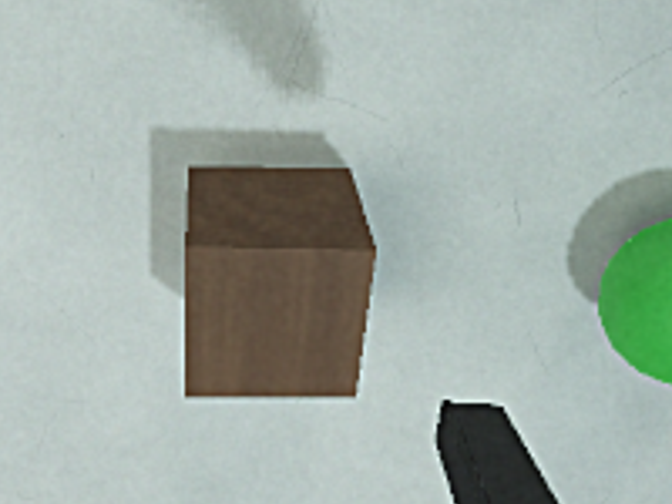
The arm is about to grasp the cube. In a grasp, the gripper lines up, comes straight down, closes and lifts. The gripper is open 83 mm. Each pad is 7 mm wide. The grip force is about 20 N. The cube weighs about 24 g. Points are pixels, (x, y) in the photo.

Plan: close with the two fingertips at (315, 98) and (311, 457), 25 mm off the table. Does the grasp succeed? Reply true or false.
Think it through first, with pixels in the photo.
Way in: clear.
The fingers overlap it by 9 mm from their tips.
Width at the pads: 34 mm
Once gripped, the pads press on it head-on.
Weight: about 24 g
Center of mass: (270, 279), 8 mm horizontally from the middle of where it's gripped
The pads can hold that.
Answer: true
